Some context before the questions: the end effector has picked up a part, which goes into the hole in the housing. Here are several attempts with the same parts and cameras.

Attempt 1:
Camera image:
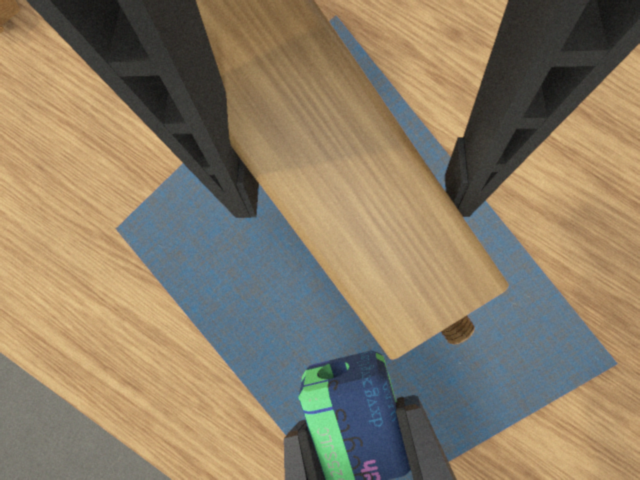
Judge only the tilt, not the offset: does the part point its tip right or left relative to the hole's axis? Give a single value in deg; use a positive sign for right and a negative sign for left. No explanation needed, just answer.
+20
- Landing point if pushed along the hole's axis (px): (462, 339)

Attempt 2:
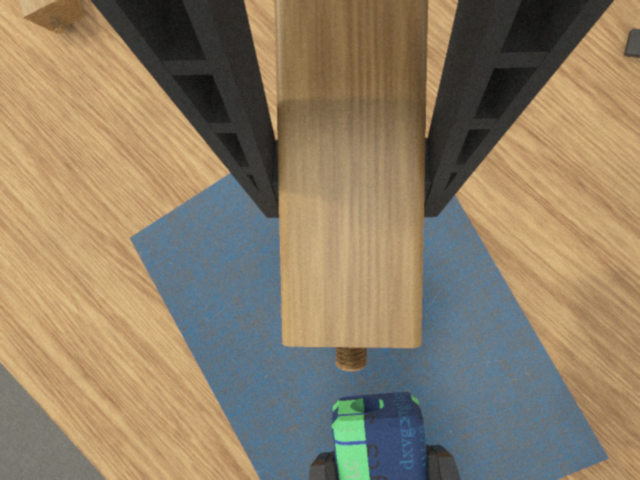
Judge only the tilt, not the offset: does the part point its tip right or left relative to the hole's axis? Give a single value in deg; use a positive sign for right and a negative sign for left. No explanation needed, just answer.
-5
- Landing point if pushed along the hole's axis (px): (355, 408)

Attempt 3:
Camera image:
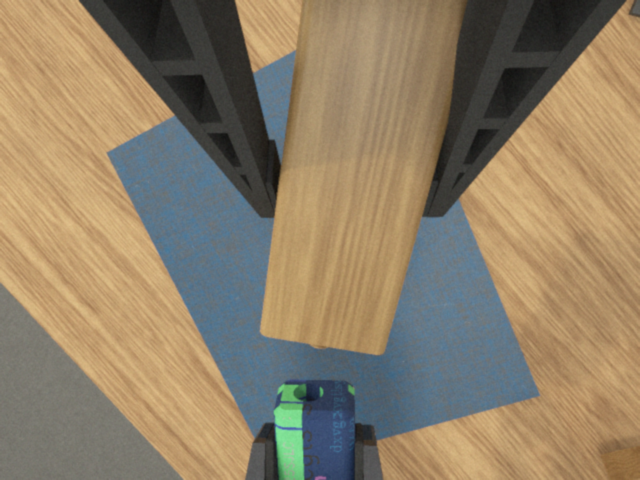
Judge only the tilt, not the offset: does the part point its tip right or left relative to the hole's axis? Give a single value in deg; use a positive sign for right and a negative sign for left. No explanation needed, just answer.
-10
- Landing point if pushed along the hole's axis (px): (320, 391)

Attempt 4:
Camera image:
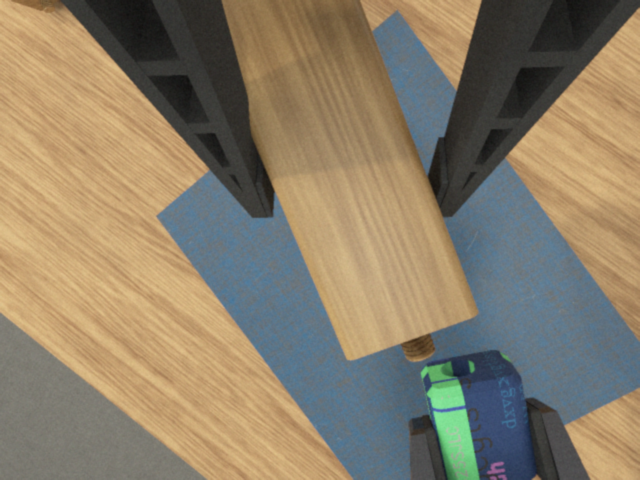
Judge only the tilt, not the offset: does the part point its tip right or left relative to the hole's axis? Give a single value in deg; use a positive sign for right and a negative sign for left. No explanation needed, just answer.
+9
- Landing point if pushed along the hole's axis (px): (425, 374)

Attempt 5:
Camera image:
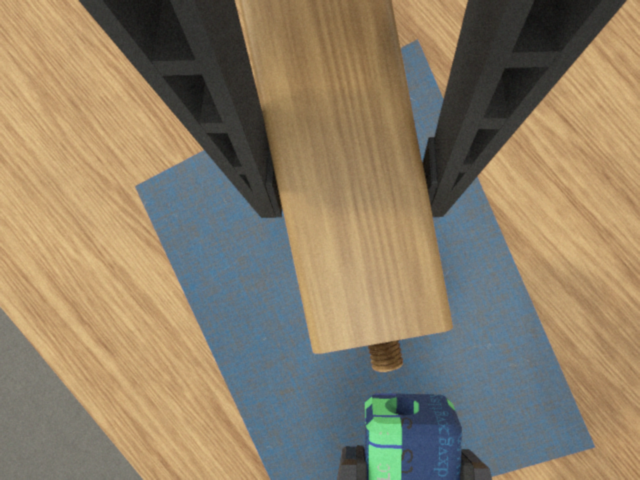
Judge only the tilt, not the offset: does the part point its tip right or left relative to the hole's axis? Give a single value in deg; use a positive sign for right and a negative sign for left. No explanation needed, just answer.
+12
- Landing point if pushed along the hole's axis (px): (387, 405)

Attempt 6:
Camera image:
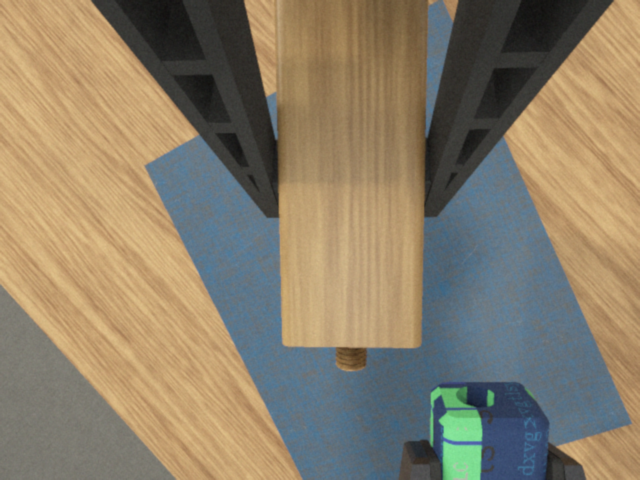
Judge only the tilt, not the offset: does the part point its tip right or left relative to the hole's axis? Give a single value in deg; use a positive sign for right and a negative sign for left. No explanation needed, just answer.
-1
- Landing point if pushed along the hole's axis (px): (351, 365)

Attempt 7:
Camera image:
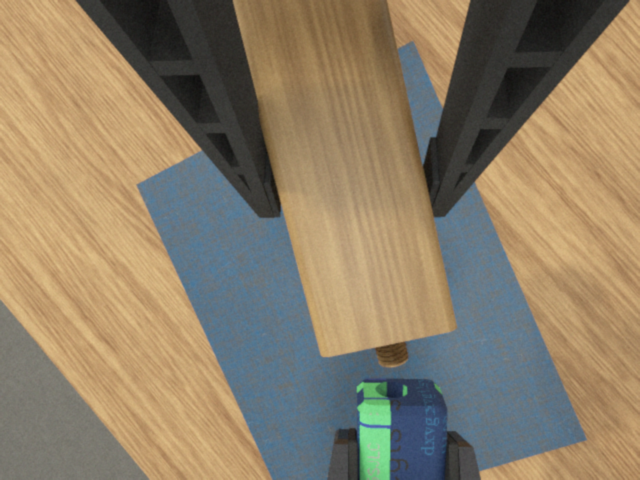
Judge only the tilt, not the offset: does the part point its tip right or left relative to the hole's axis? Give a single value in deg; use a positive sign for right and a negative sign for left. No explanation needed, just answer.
+13
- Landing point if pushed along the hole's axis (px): (393, 397)

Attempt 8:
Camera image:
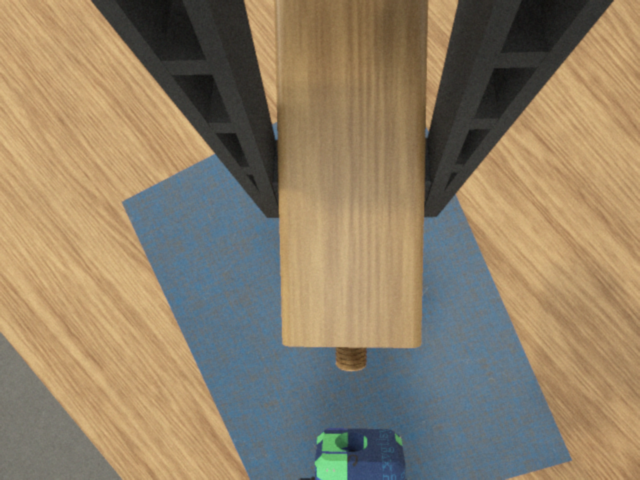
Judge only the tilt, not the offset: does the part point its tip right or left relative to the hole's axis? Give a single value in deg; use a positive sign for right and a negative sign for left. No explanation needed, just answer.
0
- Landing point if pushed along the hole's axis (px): (351, 441)
